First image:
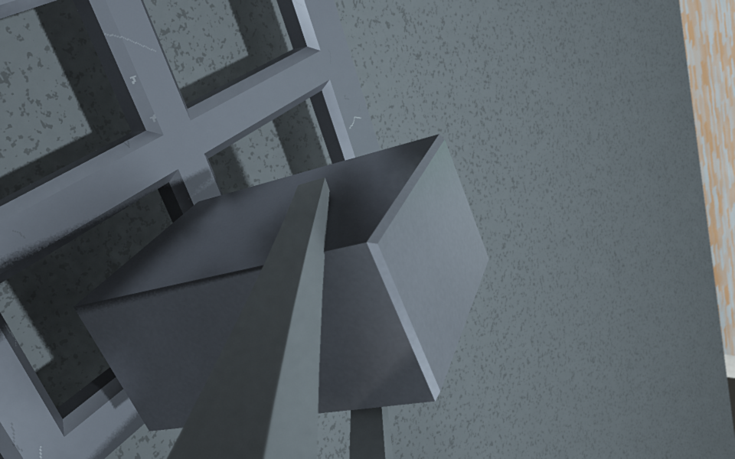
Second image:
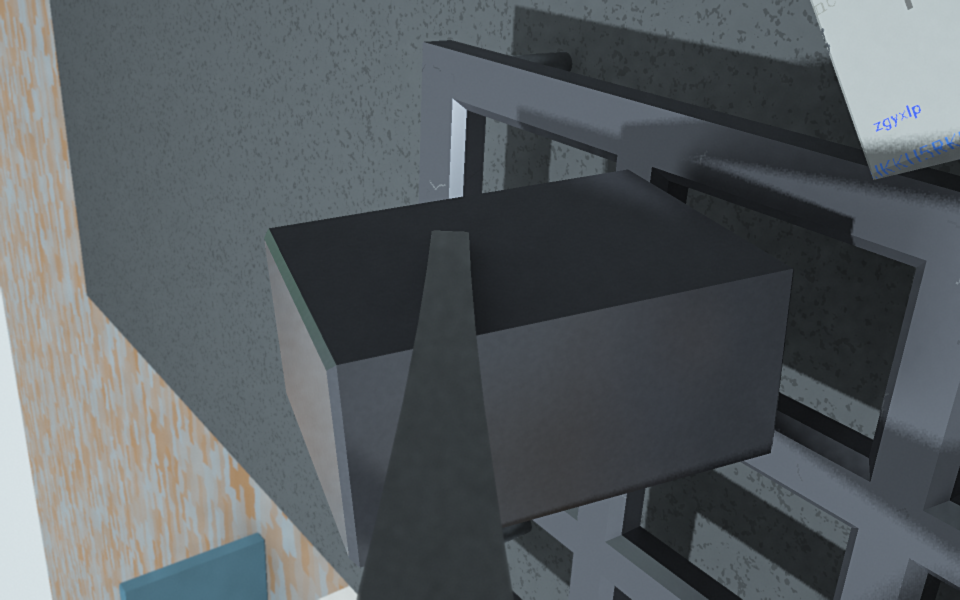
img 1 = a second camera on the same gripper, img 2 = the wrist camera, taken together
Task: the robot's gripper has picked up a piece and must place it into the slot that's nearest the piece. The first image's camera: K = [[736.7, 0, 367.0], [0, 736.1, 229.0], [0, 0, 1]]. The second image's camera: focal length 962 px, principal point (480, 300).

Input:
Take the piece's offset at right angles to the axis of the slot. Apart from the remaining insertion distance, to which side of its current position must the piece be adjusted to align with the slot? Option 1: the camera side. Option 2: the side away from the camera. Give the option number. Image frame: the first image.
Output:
1

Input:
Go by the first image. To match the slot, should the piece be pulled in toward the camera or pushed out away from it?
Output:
Pulled in

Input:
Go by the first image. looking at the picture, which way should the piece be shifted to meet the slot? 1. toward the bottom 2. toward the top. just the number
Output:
2

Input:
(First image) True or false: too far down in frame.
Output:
True

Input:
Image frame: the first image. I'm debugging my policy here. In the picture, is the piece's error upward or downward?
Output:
Downward

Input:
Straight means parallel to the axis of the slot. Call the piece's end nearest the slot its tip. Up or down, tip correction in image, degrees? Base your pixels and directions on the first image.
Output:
Up 14.6°

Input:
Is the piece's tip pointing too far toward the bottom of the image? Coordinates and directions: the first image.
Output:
Yes

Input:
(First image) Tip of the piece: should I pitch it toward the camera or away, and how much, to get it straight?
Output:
Away, 9.1°

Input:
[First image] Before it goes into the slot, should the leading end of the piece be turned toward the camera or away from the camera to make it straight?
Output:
away
